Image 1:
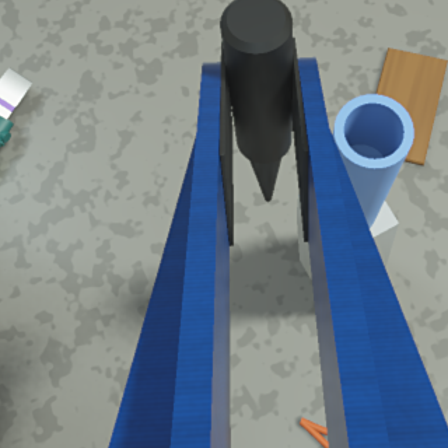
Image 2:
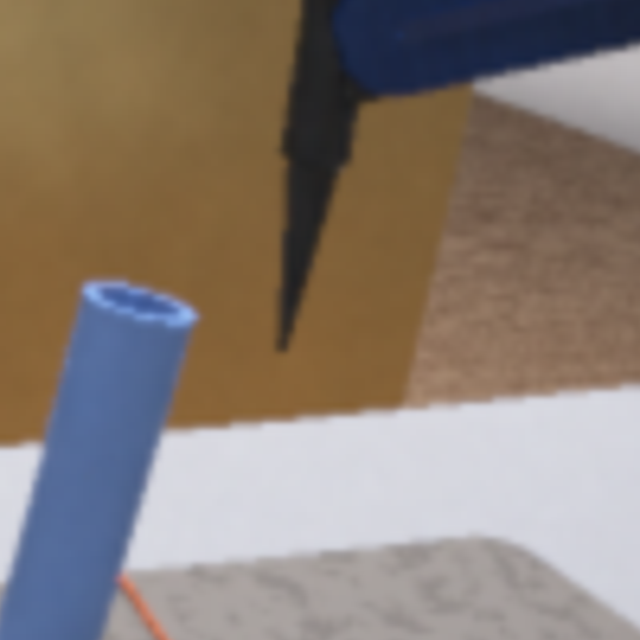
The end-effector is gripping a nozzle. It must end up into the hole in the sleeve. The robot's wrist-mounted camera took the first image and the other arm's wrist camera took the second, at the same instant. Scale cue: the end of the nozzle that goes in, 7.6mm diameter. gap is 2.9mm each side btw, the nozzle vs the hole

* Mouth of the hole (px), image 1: [374, 130]
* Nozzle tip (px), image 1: [268, 198]
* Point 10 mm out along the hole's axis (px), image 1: [379, 113]
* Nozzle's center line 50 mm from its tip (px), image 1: [259, 72]
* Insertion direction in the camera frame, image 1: [0.01, 0.33, 0.95]
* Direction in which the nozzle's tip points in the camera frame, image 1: [0.02, 0.43, 0.90]
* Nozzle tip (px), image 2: [281, 350]
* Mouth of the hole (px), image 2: [139, 302]
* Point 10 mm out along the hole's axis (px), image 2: [155, 240]
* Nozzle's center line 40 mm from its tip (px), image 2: [328, 71]
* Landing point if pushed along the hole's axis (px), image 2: [275, 371]
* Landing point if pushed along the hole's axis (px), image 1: [268, 202]
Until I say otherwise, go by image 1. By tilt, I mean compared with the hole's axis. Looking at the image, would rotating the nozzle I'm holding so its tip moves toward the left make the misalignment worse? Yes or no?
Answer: No
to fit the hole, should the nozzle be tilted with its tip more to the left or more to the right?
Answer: left
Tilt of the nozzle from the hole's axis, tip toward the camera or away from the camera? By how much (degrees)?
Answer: Toward, 5.9°
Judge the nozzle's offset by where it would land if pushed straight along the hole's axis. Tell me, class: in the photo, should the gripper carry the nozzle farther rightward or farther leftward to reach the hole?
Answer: It should carry it farther rightward.
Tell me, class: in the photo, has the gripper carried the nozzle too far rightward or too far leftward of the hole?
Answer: It has carried it too far leftward.
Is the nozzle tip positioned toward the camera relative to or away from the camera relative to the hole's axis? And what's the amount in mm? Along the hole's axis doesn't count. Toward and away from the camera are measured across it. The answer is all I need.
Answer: Toward, 20.6 mm
